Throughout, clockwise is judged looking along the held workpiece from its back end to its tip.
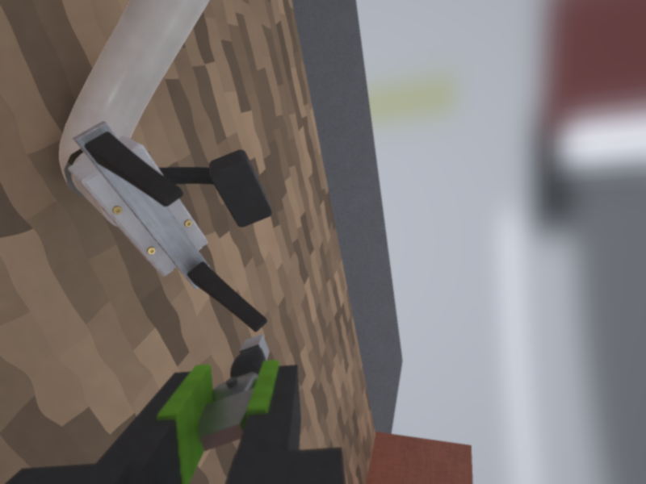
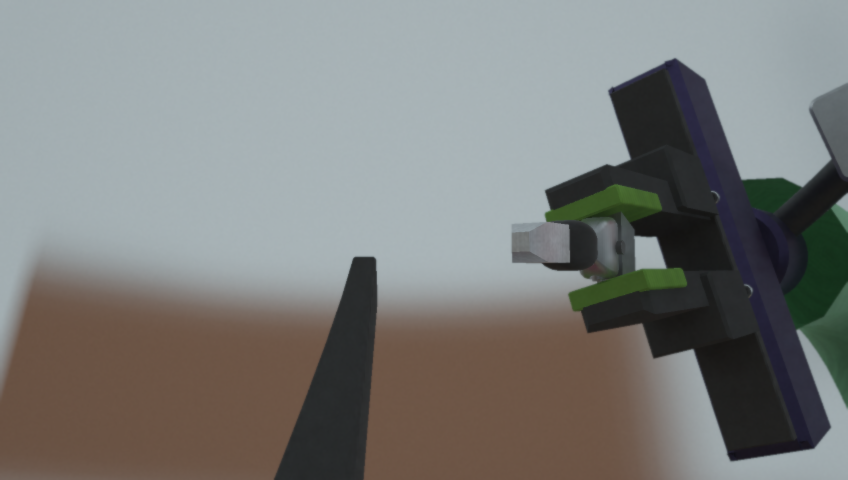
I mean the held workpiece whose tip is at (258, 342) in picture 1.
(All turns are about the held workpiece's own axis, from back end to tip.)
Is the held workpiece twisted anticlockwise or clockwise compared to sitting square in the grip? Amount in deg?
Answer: Anticlockwise, 16°
